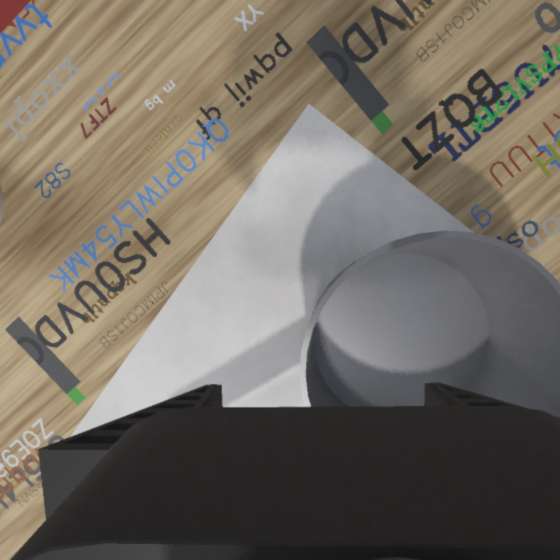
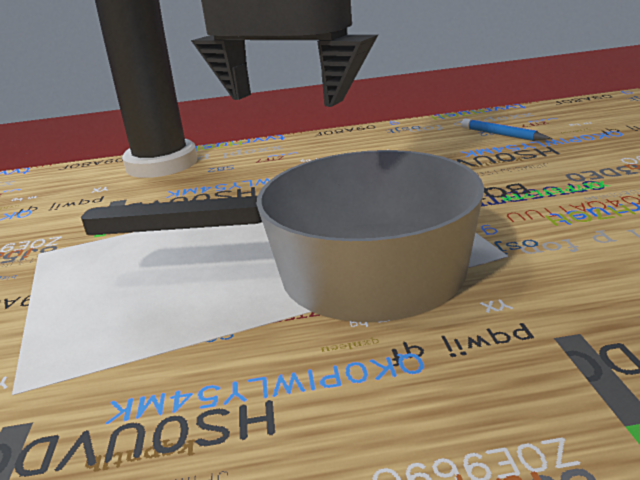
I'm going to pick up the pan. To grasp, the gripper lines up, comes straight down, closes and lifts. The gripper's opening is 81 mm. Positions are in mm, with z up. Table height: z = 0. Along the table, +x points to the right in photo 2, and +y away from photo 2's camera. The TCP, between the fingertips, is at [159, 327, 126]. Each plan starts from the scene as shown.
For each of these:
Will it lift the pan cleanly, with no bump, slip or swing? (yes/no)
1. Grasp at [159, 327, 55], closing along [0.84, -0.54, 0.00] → no
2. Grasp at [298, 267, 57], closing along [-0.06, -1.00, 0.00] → no
